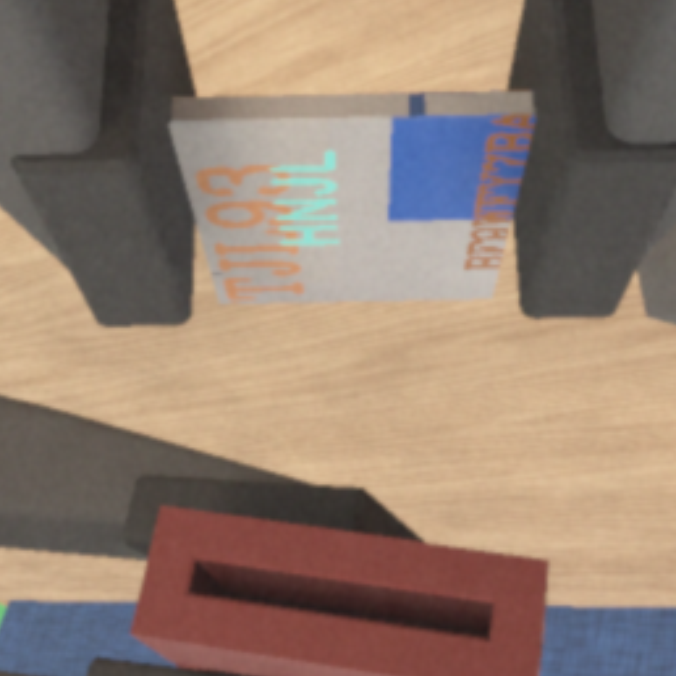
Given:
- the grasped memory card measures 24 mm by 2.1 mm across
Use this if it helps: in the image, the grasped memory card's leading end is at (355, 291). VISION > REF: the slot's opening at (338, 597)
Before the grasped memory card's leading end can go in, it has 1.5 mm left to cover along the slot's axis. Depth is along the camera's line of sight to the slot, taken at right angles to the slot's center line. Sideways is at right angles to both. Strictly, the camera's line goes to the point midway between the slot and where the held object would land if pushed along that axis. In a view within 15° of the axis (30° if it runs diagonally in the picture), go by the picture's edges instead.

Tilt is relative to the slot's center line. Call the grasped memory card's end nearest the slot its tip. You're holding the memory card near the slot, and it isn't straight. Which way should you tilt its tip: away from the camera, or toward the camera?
toward
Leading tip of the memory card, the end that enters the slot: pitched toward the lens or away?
Away
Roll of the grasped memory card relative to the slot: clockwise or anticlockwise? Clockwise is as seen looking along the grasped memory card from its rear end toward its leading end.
anticlockwise
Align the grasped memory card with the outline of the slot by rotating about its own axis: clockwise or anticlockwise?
clockwise
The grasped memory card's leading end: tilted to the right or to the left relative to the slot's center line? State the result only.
left
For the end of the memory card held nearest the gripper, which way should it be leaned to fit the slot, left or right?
left
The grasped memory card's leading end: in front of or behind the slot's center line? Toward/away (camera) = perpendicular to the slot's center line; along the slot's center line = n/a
behind
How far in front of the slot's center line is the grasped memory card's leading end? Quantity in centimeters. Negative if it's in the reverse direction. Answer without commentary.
-2.4
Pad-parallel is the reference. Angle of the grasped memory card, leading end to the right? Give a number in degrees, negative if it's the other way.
0
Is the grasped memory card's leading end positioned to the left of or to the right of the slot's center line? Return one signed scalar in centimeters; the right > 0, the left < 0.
1.1
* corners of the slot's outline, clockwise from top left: (194, 558), (493, 602), (489, 638), (187, 592)
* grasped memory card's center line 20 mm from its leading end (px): (353, 189)
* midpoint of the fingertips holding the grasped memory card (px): (354, 206)
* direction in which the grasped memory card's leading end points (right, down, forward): [0.01, 0.41, 0.91]
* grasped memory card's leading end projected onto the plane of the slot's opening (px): (357, 298)
